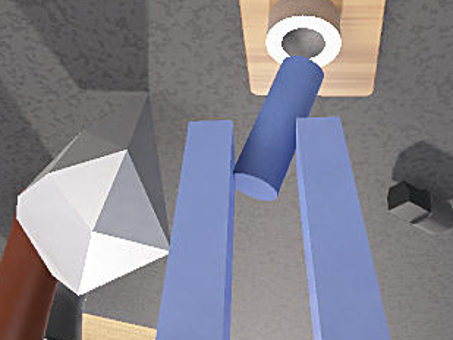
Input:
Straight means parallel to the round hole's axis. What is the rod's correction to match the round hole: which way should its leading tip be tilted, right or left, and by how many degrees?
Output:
Left, 17 degrees
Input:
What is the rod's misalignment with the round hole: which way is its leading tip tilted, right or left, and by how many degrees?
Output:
Right, 17 degrees
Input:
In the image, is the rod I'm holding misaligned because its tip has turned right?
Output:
Yes
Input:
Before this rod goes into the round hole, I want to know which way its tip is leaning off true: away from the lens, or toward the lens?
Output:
Toward the lens
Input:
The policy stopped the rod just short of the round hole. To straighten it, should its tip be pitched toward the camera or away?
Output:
Its tip should be pitched away from the camera.
